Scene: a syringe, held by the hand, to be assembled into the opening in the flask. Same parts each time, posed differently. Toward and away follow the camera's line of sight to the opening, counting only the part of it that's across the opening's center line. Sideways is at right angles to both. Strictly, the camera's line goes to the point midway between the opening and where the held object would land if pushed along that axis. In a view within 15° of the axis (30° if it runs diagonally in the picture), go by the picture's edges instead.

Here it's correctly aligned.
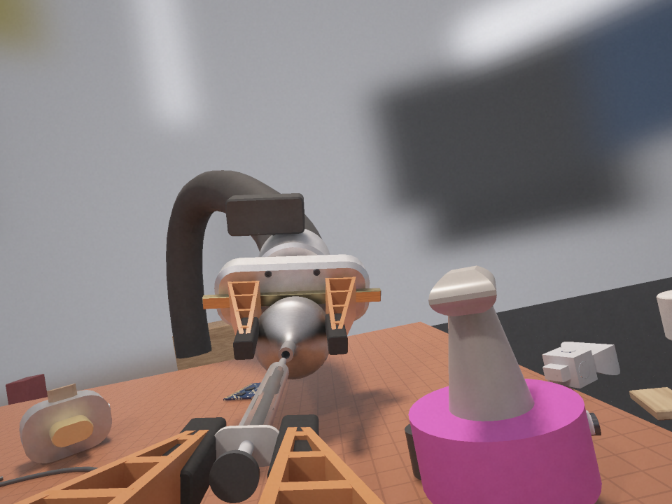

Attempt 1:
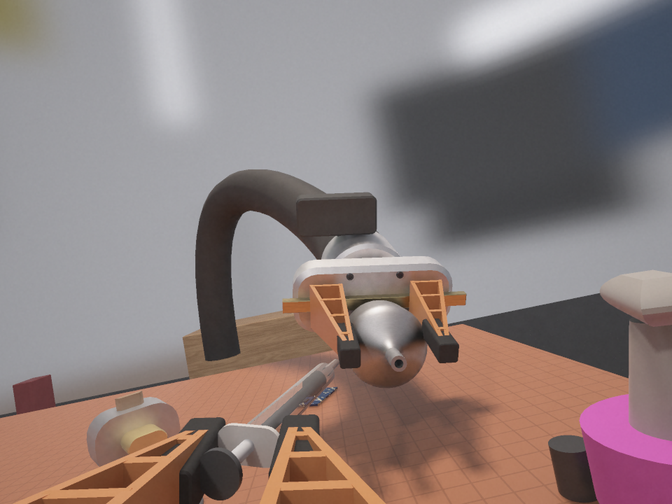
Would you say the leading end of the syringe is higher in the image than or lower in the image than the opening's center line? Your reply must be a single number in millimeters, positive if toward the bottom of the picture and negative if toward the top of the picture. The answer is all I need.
-1.4
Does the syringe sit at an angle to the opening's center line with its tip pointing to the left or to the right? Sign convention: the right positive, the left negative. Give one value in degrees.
16
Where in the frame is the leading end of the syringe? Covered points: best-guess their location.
(336, 362)

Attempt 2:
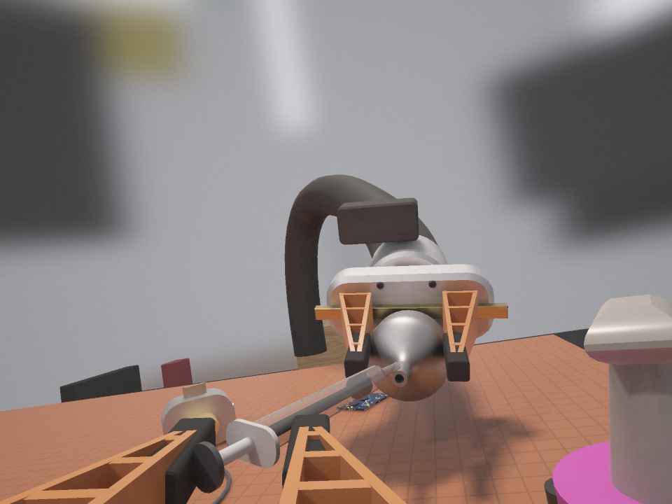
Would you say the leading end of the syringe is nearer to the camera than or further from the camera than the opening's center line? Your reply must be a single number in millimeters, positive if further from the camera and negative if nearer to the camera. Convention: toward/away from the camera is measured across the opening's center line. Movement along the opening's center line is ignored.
-8.3
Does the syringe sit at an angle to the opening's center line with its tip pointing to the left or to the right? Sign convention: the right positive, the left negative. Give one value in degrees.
18
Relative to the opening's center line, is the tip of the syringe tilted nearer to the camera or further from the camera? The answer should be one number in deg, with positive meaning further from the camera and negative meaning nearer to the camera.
-7
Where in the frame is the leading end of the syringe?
(397, 365)

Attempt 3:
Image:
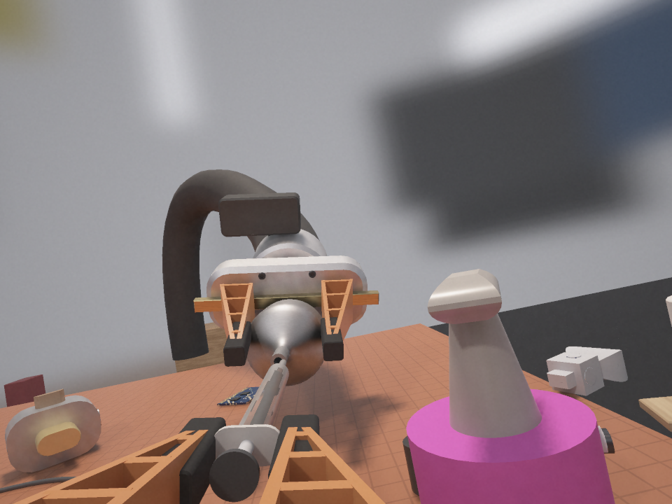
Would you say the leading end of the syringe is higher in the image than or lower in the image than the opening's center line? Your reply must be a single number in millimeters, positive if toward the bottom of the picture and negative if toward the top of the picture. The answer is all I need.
-0.2
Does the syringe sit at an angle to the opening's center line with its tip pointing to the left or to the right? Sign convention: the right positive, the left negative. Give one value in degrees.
0
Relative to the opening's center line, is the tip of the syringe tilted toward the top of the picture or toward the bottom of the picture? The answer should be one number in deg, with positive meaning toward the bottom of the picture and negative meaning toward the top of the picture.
1
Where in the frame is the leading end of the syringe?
(283, 362)

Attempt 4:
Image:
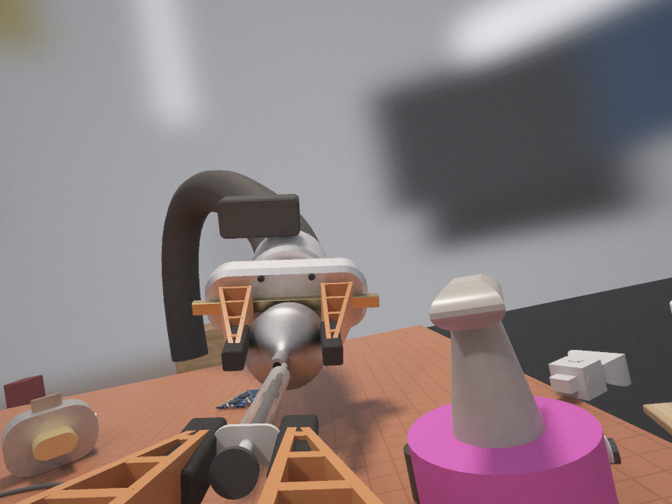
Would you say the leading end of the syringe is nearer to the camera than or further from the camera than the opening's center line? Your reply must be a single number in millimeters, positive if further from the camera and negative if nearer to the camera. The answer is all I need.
-1.6
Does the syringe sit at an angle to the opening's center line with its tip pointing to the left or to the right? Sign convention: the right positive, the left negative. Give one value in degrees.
1
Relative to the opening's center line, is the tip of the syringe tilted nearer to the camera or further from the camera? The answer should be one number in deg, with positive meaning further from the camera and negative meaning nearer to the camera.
2
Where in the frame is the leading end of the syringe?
(284, 366)

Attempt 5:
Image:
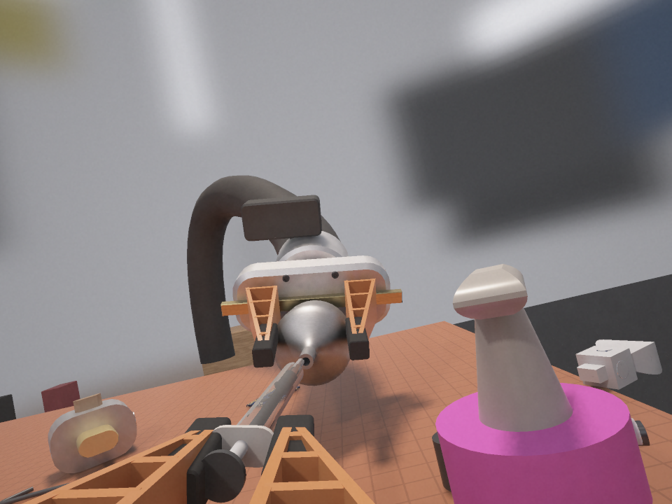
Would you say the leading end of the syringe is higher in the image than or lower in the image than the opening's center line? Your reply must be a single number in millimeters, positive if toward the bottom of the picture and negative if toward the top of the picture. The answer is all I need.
-1.8
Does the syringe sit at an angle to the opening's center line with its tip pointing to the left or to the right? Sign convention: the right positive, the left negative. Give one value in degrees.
3
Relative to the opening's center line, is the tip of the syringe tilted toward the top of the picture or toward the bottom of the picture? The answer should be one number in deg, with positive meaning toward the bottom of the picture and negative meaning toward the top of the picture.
0
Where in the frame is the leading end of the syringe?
(301, 361)

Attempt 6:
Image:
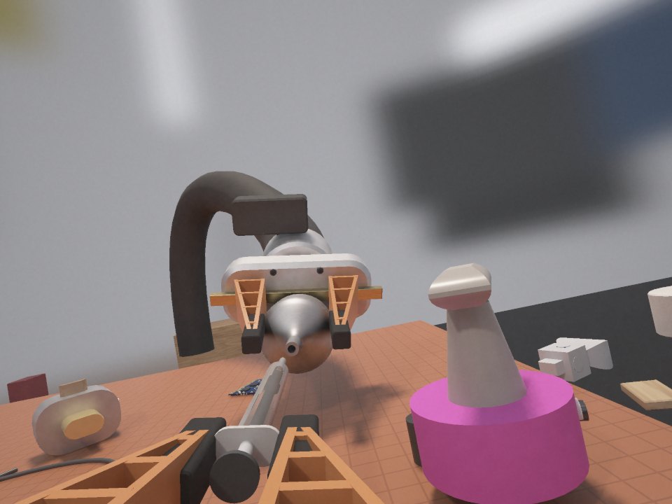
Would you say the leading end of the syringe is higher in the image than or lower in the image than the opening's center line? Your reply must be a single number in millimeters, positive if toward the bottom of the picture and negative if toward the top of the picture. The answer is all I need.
0.9
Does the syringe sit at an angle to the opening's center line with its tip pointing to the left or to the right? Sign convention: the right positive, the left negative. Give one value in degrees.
0
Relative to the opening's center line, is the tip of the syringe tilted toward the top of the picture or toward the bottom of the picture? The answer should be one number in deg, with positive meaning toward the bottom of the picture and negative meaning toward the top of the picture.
0
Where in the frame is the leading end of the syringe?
(282, 360)

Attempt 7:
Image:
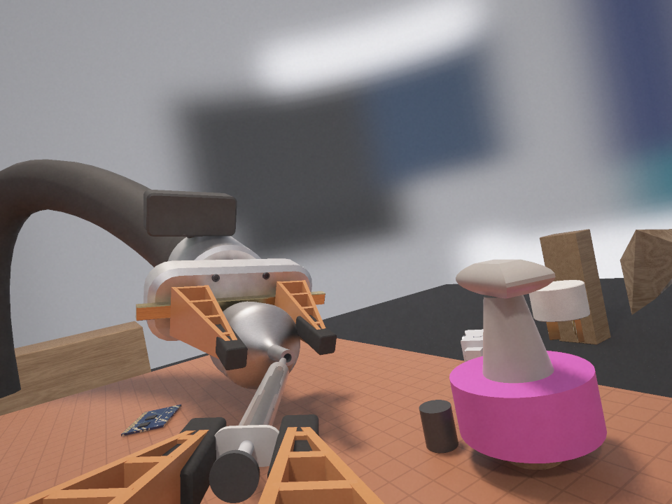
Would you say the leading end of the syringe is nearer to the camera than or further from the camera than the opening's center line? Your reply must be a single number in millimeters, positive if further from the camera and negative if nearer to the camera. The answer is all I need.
-1.9
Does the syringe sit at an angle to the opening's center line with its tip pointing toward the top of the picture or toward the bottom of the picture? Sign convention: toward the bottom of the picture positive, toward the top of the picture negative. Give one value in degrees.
-14
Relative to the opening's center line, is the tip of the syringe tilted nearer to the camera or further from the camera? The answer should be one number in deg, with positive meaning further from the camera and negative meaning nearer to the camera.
23
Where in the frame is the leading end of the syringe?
(283, 360)
